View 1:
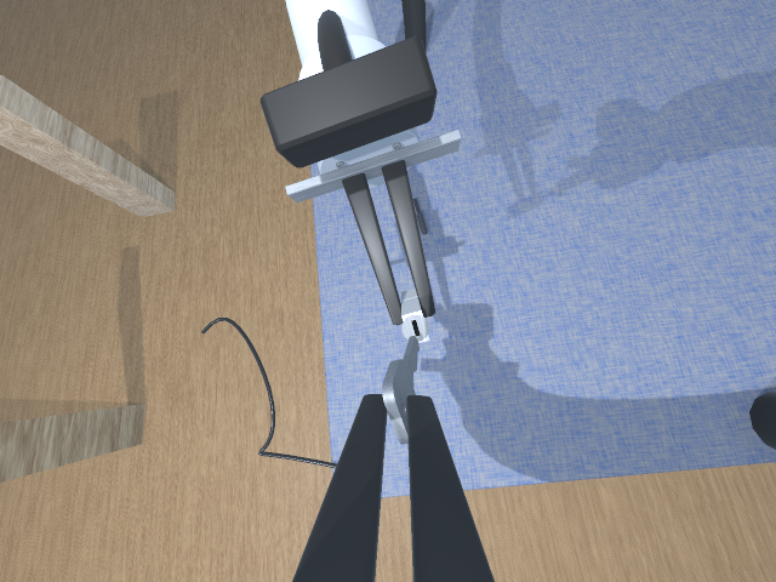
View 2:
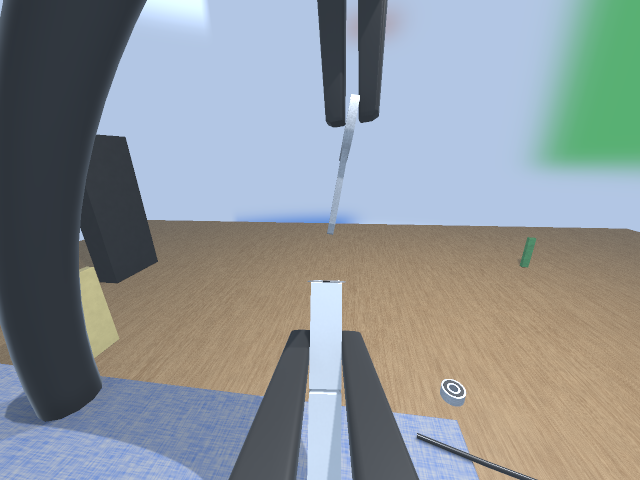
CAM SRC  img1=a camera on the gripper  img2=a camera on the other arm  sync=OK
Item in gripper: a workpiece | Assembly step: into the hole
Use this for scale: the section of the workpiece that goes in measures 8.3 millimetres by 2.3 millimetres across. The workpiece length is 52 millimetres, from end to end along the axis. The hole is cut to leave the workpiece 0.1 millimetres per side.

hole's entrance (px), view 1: (415, 328)
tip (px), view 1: (415, 341)
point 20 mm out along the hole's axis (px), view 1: (418, 342)
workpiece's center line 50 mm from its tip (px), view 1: (398, 415)
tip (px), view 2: (330, 233)
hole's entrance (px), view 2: (326, 281)
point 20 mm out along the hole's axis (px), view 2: (327, 227)
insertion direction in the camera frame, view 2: [-0.02, 0.99, -0.11]
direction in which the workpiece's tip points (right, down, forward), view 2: [-0.18, 0.97, -0.13]
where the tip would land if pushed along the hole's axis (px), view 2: (329, 281)
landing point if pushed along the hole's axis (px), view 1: (413, 329)

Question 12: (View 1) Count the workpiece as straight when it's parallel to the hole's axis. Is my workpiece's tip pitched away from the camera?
No.

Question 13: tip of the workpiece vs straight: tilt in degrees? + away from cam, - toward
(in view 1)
-3°

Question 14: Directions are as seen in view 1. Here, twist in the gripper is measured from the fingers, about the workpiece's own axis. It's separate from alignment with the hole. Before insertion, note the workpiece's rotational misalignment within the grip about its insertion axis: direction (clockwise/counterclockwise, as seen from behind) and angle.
Counterclockwise, 20°

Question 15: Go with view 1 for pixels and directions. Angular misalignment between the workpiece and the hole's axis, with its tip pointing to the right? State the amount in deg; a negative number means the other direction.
9

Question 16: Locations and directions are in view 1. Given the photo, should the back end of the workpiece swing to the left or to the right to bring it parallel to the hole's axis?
right
